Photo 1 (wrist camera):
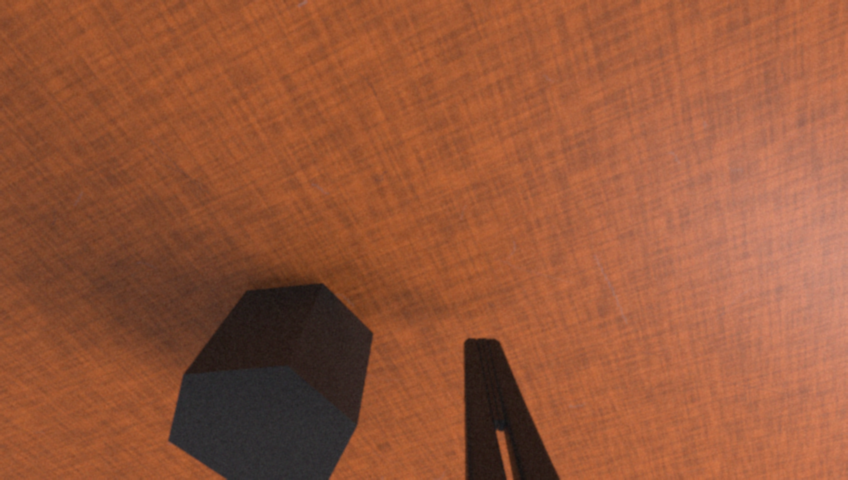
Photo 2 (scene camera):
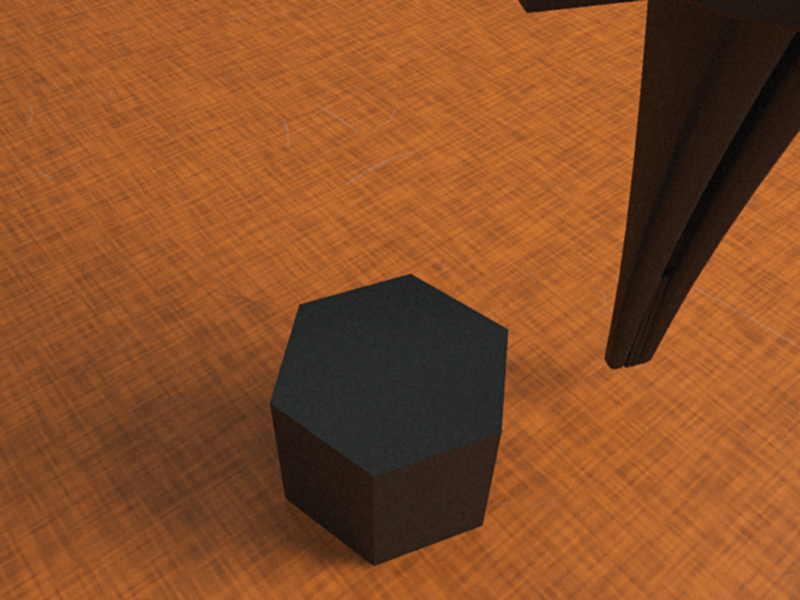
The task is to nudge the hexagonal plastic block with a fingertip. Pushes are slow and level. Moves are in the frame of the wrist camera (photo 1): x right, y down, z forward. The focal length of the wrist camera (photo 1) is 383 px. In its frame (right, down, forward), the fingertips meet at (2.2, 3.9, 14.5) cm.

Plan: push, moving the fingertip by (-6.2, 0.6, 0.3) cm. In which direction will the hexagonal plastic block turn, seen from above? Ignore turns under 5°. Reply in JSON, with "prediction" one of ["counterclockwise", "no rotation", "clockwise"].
{"prediction": "no rotation"}

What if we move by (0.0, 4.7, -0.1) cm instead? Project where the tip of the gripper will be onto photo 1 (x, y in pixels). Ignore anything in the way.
(481, 466)
